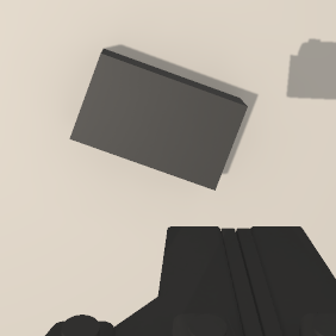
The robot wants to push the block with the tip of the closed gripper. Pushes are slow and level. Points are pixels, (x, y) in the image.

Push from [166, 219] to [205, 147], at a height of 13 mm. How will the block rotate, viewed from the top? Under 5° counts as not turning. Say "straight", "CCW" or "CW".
CCW
